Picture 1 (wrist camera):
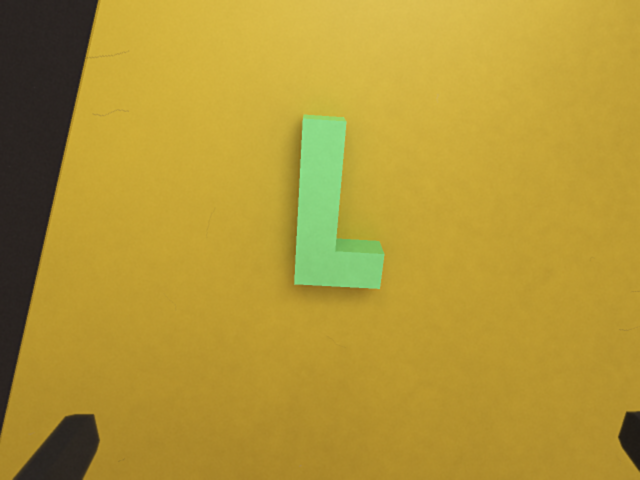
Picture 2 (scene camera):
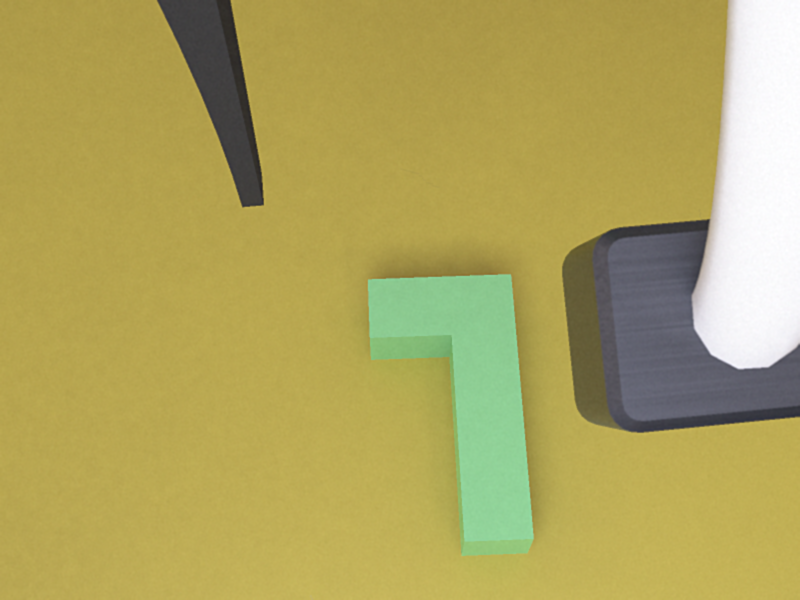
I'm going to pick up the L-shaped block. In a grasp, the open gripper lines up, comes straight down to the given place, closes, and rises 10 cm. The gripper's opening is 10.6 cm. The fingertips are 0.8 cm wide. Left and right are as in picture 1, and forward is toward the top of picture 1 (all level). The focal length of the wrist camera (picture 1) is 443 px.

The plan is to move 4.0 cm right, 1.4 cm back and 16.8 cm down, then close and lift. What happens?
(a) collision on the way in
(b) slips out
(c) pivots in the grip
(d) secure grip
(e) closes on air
a
